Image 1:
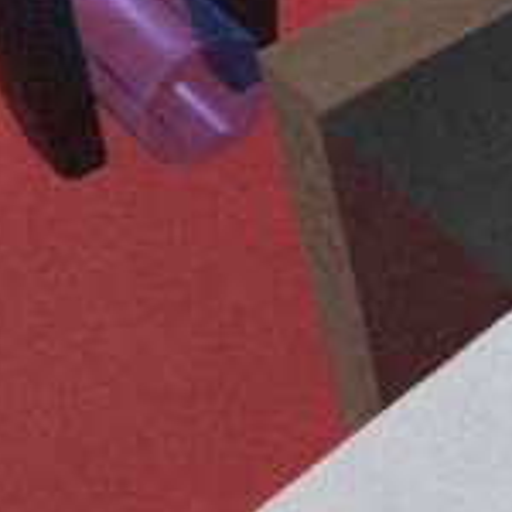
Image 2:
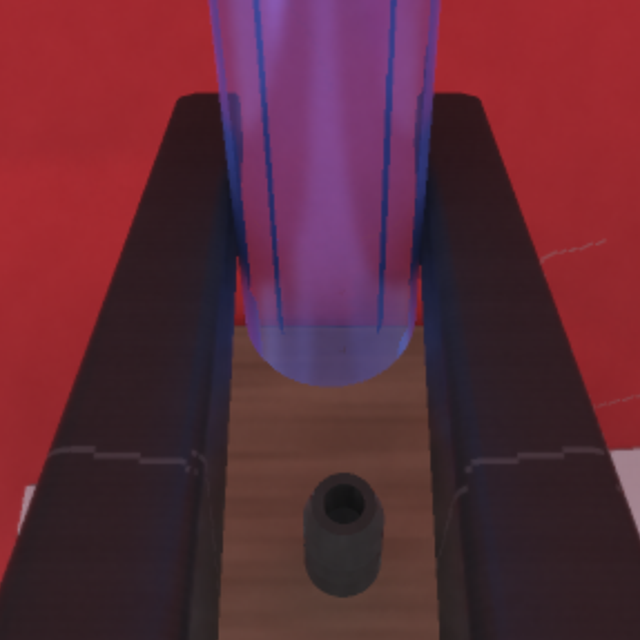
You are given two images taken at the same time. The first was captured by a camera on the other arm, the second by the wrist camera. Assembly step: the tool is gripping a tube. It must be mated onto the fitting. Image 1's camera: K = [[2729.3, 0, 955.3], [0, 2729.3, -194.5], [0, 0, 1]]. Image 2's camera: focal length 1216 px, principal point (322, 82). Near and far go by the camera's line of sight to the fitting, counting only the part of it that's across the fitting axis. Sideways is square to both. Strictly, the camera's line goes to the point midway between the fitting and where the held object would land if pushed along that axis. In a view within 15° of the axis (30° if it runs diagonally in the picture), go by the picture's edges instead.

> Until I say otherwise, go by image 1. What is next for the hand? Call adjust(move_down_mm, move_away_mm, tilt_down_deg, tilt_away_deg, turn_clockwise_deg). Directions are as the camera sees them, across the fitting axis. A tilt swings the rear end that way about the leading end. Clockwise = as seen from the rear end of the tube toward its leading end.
adjust(-2.1, -1.8, 0, 1, 0)
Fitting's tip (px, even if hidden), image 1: (397, 240)
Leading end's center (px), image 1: (208, 102)
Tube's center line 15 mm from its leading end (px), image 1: (119, 19)
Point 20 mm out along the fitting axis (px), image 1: (262, 116)
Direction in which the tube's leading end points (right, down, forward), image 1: [0.69, 0.42, -0.60]
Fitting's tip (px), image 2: (343, 503)
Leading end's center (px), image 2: (330, 312)
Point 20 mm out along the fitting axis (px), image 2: (346, 392)
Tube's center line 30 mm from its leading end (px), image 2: (325, 25)
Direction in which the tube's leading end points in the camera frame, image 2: [0.01, 0.67, 0.74]
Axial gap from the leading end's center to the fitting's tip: 27.5 mm
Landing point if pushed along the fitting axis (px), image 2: (330, 477)
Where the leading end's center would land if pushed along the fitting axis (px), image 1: (388, 271)

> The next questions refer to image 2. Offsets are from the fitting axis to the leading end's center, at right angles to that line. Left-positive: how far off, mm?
1.3 mm

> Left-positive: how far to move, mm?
-1.3 mm
